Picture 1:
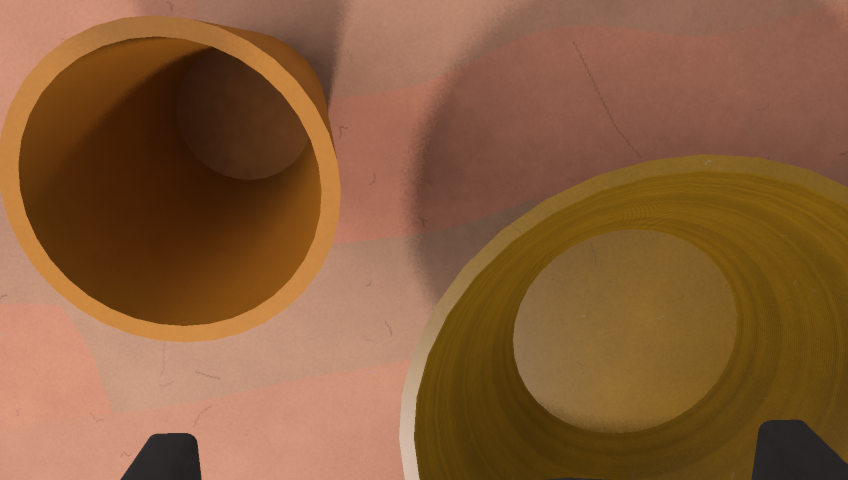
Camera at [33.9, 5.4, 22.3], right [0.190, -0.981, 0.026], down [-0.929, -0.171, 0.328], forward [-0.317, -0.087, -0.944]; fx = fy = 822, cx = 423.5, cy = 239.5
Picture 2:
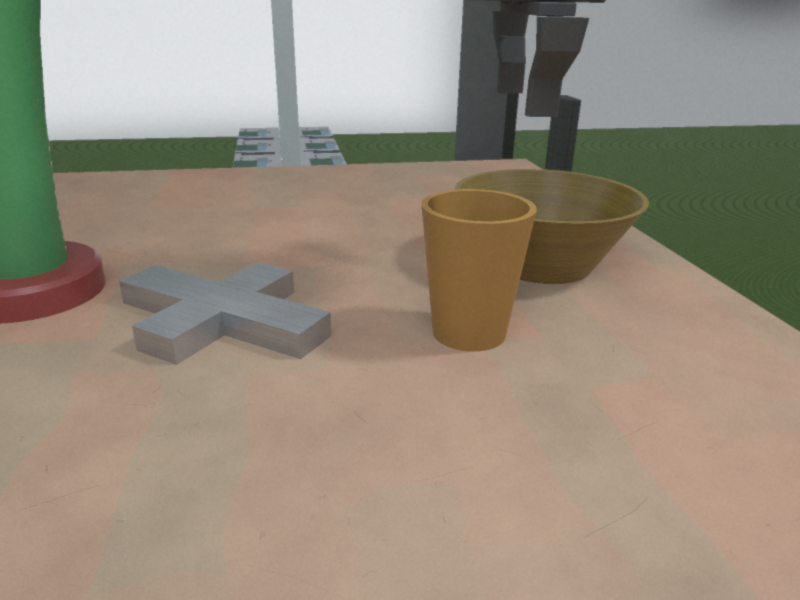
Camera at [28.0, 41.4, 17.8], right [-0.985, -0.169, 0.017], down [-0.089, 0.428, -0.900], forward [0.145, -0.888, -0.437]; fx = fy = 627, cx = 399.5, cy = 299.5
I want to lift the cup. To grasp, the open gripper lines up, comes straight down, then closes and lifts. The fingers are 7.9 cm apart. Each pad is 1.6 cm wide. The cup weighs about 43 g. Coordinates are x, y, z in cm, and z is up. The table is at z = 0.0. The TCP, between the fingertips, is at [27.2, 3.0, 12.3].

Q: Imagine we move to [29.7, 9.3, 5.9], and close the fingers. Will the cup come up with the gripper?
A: Yes

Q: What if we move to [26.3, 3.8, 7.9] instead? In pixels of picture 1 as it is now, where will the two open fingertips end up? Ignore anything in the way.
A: [209, 375] and [612, 367]

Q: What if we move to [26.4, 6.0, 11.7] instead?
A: [5, 474] and [533, 462]
